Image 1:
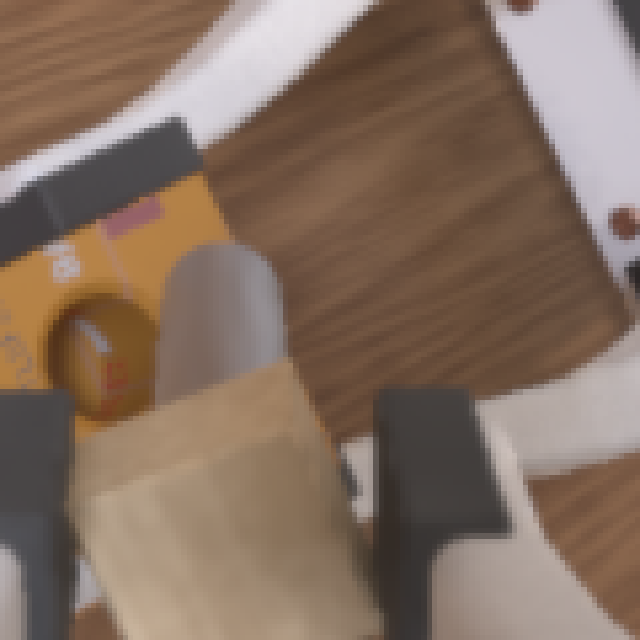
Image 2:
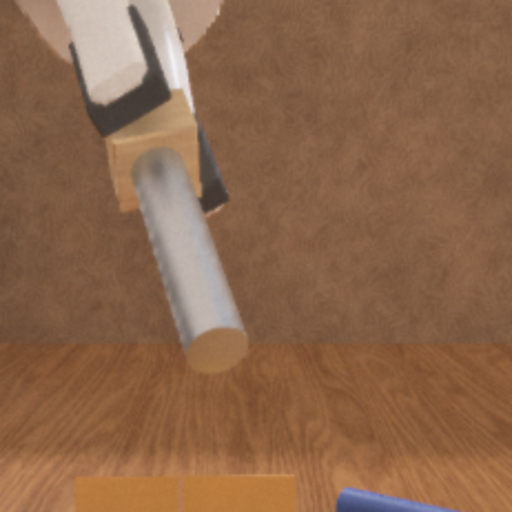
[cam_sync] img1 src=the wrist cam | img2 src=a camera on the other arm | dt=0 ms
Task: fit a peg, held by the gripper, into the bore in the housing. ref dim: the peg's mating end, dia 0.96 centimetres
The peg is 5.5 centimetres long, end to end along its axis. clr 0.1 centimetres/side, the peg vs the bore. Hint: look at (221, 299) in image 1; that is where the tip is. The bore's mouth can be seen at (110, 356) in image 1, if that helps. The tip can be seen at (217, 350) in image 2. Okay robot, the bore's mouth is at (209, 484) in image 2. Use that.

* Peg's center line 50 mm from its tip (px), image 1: (225, 541)
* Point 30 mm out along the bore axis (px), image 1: (250, 312)
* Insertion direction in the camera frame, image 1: [-0.40, 0.11, 0.91]
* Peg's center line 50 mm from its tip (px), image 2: (150, 147)
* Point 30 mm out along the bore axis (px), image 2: (207, 287)
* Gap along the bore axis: 20 mm
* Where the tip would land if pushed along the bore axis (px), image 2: (218, 483)
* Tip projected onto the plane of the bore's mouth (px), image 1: (132, 329)
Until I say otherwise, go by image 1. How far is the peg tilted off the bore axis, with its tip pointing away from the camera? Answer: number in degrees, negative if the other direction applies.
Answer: 29.8
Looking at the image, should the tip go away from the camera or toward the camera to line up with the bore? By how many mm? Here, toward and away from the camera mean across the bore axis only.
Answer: Toward, 3 mm
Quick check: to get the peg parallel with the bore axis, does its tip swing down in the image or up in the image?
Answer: Down
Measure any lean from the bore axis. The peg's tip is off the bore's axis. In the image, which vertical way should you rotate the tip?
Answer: Down
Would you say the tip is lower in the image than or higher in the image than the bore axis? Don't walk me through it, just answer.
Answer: Higher
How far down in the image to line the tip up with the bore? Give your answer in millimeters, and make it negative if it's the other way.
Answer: 2
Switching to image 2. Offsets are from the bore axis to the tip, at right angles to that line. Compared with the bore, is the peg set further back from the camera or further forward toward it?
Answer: Further forward
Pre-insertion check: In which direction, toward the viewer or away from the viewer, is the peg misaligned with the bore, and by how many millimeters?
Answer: Toward the viewer, 3 mm
